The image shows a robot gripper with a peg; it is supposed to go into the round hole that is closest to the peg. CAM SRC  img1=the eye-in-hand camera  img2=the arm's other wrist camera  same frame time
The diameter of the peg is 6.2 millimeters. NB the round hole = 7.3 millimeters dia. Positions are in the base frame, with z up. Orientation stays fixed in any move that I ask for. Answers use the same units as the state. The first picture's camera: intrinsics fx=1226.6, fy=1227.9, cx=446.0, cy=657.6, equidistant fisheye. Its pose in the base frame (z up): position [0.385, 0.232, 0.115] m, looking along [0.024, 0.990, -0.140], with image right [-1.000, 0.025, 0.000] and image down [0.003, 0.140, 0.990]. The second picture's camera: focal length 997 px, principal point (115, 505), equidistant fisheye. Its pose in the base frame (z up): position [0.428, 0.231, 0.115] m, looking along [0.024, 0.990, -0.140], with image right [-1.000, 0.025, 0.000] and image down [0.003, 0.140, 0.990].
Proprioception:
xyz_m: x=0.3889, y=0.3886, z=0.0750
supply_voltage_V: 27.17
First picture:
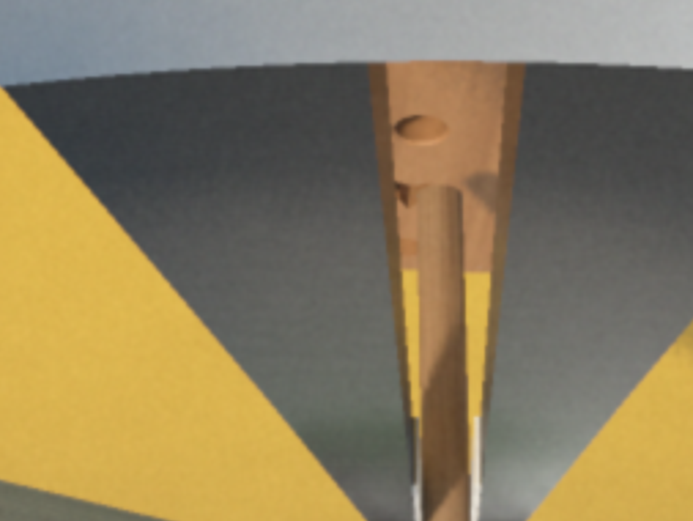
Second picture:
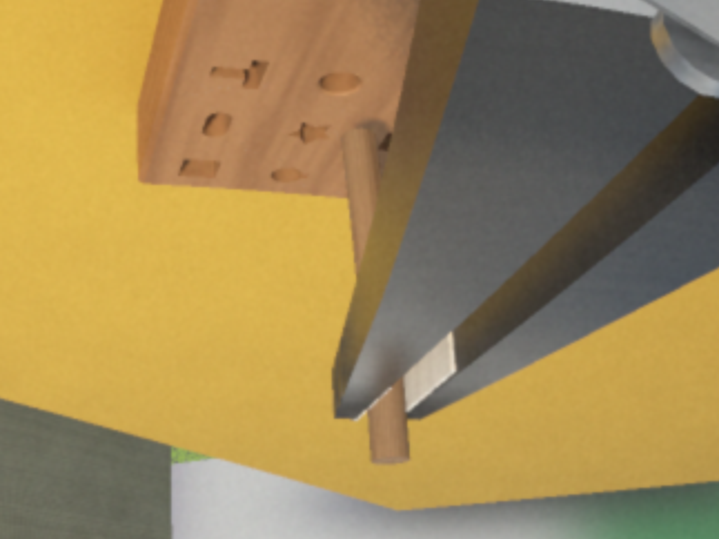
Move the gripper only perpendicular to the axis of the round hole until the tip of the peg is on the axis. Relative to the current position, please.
x=0.0026, y=-0.0011, z=0.0000
